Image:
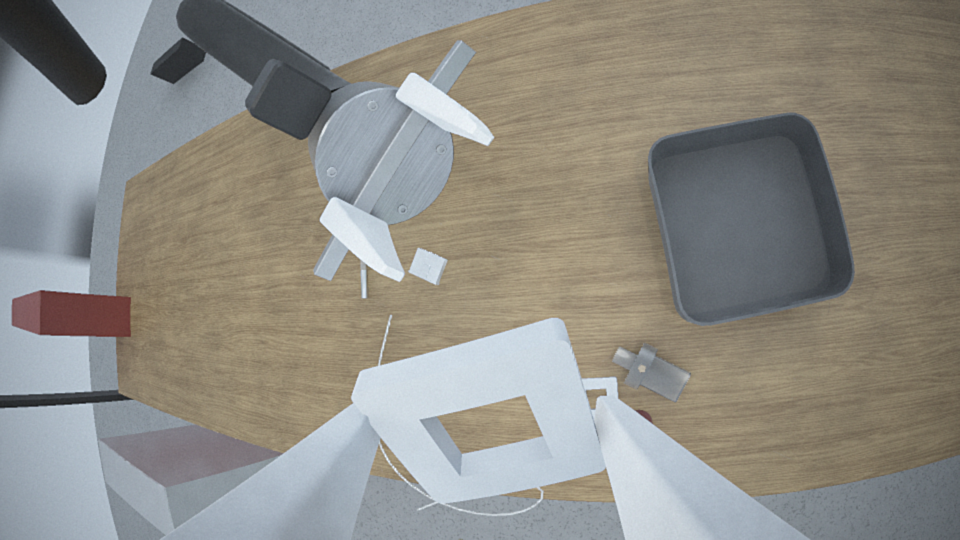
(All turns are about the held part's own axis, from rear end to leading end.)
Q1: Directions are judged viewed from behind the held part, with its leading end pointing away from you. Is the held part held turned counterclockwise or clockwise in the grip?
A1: Counterclockwise
